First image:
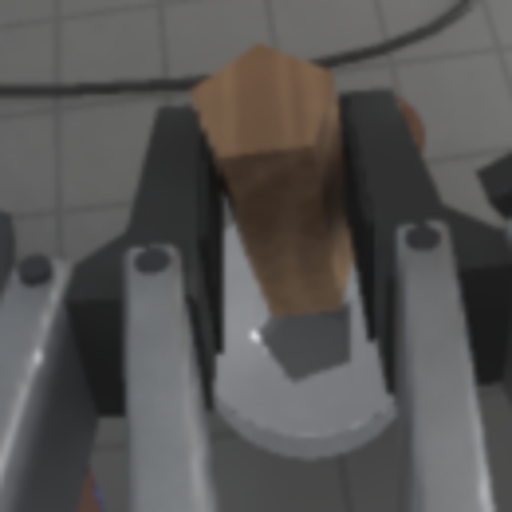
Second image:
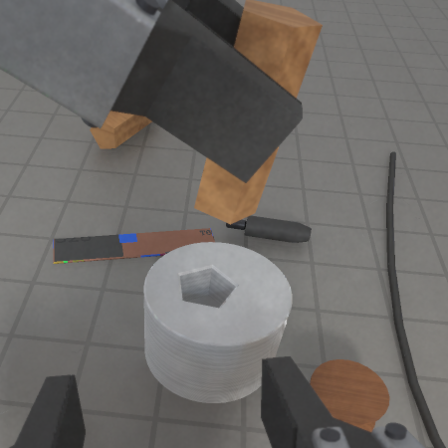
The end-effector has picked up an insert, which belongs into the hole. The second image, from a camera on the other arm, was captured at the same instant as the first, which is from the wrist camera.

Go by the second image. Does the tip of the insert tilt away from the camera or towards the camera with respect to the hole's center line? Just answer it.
towards

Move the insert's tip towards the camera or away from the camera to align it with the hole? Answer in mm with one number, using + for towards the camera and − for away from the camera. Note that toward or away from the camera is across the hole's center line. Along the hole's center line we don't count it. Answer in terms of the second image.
0.4

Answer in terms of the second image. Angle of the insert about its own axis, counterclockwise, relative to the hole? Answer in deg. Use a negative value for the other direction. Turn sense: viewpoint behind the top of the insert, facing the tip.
-13

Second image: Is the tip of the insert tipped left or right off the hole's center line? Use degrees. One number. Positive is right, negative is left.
-8

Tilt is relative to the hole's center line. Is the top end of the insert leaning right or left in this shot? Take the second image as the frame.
Right.
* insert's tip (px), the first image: (302, 271)
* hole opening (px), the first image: (308, 332)
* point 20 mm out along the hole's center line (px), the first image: (307, 307)
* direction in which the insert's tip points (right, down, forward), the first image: [0.13, 0.63, 0.76]
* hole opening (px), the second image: (206, 285)
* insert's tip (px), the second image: (222, 204)
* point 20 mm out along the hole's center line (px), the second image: (211, 244)
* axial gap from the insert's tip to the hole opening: 36.4 mm
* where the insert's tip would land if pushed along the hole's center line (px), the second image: (211, 285)
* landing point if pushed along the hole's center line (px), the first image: (305, 323)

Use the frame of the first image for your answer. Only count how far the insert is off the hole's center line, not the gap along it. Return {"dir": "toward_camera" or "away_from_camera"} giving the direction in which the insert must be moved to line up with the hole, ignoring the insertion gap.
{"dir": "toward_camera"}

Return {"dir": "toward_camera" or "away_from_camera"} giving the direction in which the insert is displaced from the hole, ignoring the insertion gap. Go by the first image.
{"dir": "away_from_camera"}

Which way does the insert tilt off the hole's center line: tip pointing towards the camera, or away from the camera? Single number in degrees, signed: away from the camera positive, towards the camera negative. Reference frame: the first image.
-8

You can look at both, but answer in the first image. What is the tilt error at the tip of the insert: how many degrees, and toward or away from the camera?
8° toward the camera
